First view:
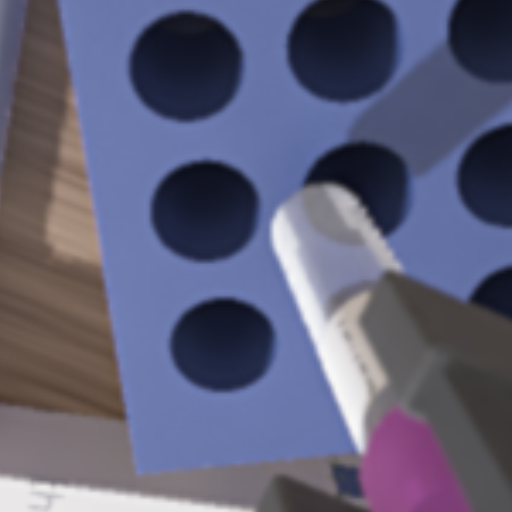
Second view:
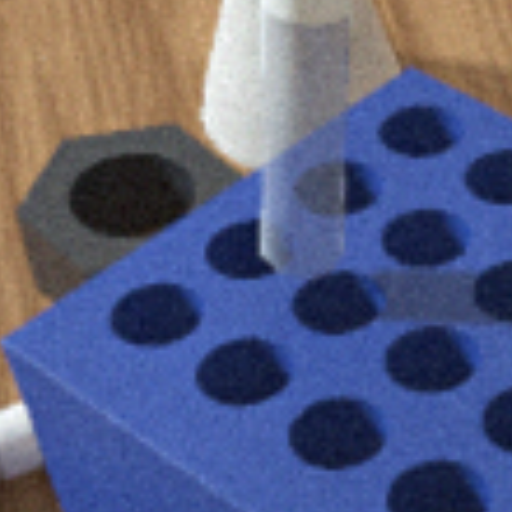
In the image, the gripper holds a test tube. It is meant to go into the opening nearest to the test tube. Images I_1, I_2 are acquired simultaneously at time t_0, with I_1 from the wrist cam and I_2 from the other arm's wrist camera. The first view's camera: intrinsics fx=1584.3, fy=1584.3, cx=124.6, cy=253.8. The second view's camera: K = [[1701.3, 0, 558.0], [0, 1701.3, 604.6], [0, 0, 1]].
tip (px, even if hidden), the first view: (319, 228)
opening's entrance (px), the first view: (358, 194)
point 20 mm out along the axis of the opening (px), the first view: (375, 261)
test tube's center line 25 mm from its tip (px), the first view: (353, 293)
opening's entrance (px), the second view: (338, 302)
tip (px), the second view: (301, 255)
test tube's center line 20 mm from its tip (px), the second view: (303, 140)
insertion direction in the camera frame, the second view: [0.02, 0.62, 0.79]
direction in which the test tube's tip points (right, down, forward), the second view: [-0.13, 0.64, 0.75]
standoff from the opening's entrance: 6.7 mm
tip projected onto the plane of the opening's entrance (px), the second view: (307, 290)
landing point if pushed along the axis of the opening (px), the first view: (315, 207)

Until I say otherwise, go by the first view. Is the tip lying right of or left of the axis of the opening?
left

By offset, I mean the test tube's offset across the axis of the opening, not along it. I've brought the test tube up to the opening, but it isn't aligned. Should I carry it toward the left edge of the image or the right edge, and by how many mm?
The right edge, 5.6 mm

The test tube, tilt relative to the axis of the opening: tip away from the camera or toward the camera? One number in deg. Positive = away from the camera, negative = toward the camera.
7

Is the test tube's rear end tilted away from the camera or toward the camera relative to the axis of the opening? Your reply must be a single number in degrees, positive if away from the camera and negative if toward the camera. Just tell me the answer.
-7

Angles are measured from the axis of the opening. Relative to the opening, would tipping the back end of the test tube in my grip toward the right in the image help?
No

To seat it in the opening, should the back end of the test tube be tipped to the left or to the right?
left

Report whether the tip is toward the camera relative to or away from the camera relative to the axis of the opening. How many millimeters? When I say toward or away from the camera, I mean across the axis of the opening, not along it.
away, 0.5 mm

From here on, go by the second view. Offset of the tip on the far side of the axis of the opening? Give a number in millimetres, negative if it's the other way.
3.6

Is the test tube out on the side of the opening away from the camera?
Yes
